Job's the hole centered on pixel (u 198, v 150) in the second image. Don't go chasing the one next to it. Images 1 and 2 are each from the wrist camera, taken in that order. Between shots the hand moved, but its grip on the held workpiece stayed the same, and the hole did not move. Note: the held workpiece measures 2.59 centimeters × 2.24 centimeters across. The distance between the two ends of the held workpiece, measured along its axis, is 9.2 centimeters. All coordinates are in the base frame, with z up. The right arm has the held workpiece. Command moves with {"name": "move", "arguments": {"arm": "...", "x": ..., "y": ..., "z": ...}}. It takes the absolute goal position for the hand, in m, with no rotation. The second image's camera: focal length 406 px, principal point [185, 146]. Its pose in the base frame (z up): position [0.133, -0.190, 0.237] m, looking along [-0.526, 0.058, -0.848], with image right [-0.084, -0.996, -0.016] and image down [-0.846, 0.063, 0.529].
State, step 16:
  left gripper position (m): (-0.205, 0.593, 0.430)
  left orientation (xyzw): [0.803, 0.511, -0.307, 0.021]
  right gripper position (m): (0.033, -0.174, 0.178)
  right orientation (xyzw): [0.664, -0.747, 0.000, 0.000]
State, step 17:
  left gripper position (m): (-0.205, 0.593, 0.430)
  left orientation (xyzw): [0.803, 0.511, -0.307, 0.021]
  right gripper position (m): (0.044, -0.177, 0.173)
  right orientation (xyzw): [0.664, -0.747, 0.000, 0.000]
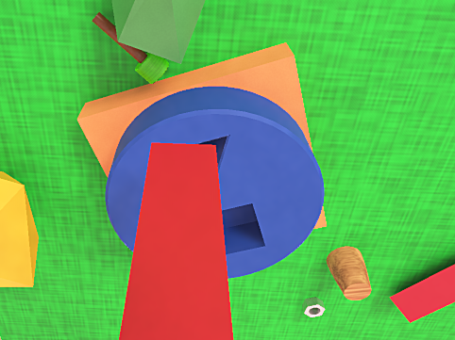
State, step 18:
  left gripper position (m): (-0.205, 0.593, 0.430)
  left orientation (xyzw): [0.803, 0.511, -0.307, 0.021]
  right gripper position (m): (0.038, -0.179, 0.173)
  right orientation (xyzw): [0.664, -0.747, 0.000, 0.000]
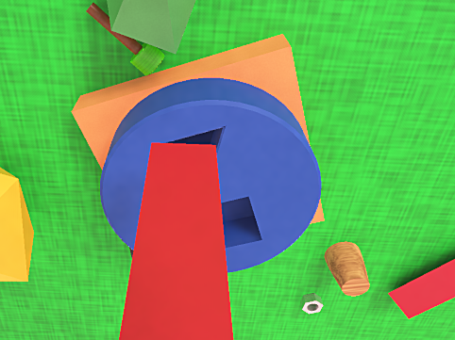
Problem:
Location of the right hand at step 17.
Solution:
(0.044, -0.177, 0.173)
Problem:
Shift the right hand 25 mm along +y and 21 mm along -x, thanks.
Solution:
{"name": "move", "arguments": {"arm": "right", "x": 0.017, "y": -0.154, "z": 0.173}}
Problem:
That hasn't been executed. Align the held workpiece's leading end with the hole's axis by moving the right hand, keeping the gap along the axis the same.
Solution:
{"name": "move", "arguments": {"arm": "right", "x": 0.014, "y": -0.185, "z": 0.173}}
